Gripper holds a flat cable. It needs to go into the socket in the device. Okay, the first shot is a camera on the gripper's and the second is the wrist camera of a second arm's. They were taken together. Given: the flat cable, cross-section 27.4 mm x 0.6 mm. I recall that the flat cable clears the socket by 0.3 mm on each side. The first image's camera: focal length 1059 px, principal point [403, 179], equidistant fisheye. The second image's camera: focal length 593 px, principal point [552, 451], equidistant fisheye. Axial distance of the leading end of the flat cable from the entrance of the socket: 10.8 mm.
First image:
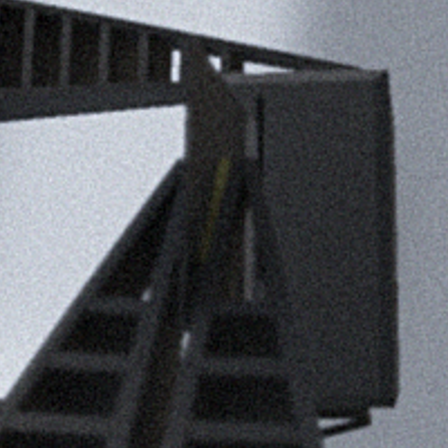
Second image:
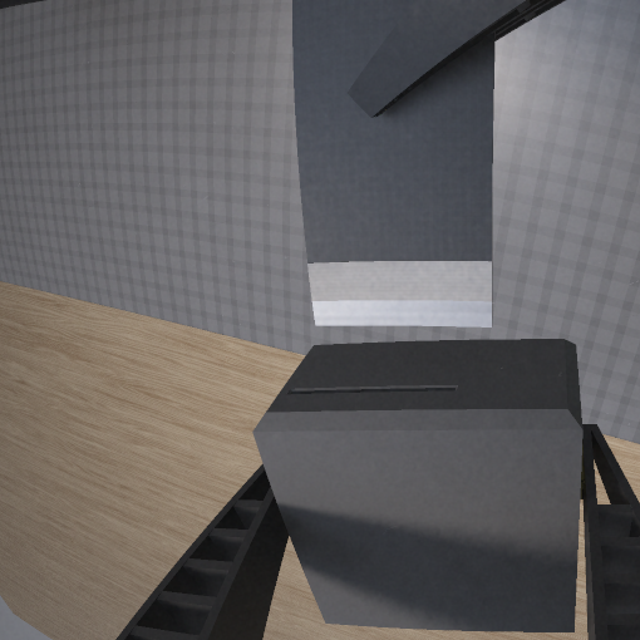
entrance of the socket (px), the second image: [369, 389]
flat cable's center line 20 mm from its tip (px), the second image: [392, 191]
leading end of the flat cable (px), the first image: [252, 222]
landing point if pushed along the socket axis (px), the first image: [263, 229]
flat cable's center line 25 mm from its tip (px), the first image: [227, 207]
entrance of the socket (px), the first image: [261, 186]
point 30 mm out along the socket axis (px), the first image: [225, 151]
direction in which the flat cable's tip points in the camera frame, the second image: [-0.04, 0.83, 0.56]
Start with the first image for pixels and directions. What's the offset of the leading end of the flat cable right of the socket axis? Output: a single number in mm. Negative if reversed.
0.5
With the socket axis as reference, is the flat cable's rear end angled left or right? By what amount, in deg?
2° right
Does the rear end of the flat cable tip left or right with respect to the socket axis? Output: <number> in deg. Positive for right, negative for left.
2
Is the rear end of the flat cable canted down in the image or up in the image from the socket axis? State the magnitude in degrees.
2° down
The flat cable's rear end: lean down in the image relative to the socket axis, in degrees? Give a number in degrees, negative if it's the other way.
2
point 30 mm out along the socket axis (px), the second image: [340, 203]
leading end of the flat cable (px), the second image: [400, 324]
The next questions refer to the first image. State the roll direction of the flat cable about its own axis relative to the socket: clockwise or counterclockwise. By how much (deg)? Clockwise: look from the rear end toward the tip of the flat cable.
1° clockwise
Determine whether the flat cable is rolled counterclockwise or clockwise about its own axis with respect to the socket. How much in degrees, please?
1° clockwise
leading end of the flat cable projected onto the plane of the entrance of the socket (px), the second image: [409, 387]
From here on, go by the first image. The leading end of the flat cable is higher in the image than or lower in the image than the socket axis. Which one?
lower
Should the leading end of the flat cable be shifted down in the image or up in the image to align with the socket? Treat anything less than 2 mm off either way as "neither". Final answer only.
up
